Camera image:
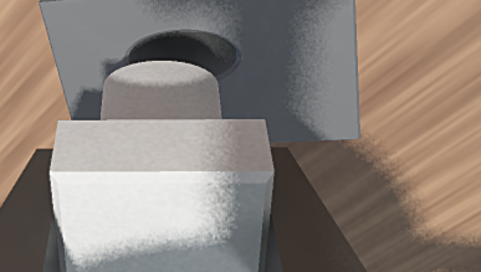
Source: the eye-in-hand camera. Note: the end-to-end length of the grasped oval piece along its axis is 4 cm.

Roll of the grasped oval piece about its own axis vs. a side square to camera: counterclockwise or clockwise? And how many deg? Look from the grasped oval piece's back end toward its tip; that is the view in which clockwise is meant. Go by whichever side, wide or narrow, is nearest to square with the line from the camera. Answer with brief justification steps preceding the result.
Across its tip, its midline runs from (104, 87) to (217, 86)
Square to the camera, that would run from (104, 87) to (217, 86)
So it's rolled about 0°
Final answer: 0°
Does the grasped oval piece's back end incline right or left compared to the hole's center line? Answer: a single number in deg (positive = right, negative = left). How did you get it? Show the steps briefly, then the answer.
Tip at (160, 86)
30 mm back along its center line: (161, 204)
If it were straight, that would be at (129, 203)
The difference has a component of 31.4 px right
At about 7.04 px/mm, that's 31.4 / 7.04 = 4.5 mm
Its back end leans asin(4.5 / 30) = 9° that way, so its tip points left
Final answer: 9
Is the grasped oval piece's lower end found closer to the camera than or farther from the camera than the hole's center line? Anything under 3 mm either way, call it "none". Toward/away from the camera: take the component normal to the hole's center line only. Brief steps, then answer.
Tip at (160, 86), hole at (181, 59)
Gap along the axis ≈ 10.8 mm
Pushed straight in, it lands at (169, 53)
Its miss has a component of 2.4 px closer to the camera
Scale that way ≈ 4.64 px/mm
Offset = 2.4 / 4.64 = 0.5 mm
Final answer: none
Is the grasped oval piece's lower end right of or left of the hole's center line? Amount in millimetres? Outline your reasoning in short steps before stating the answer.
Tip at (160, 86), hole at (181, 59)
Gap along the axis ≈ 10.8 mm
Pushed straight in, it lands at (169, 53)
Its miss has a component of 13.0 px left
Scale that way ≈ 5.5 px/mm
Offset = 13.0 / 5.5 = 2.4 mm
Final answer: 2.4 mm left
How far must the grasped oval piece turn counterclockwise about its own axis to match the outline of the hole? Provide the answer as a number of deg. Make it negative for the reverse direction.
9
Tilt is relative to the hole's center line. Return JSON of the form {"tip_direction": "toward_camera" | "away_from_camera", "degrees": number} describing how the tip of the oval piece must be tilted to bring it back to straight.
{"tip_direction": "toward_camera", "degrees": 2}
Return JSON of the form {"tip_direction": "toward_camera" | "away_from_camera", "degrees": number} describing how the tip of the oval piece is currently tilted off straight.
{"tip_direction": "away_from_camera", "degrees": 2}
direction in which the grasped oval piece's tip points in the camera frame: [0.04, -0.59, 0.81]
